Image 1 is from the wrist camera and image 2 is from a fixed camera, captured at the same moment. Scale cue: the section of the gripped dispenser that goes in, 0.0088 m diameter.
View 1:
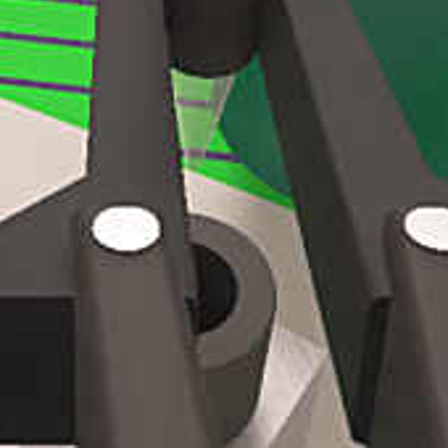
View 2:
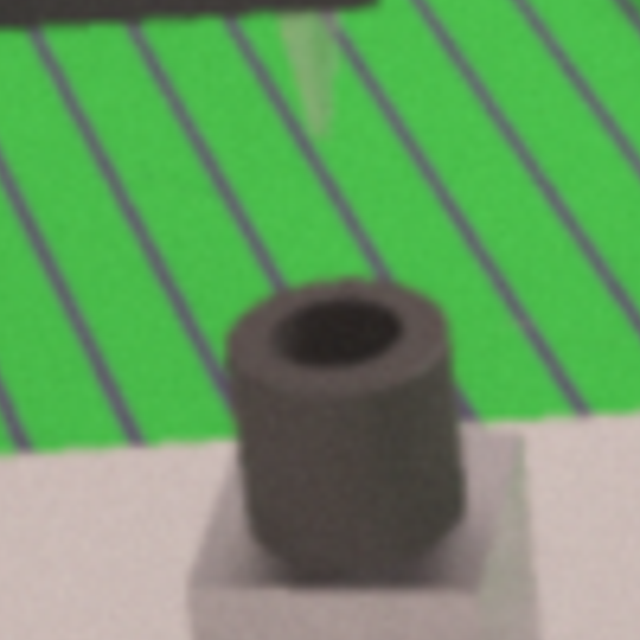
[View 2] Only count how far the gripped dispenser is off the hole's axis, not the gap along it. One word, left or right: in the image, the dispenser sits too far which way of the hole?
right
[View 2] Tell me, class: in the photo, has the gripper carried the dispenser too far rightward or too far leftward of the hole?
It has carried it too far rightward.
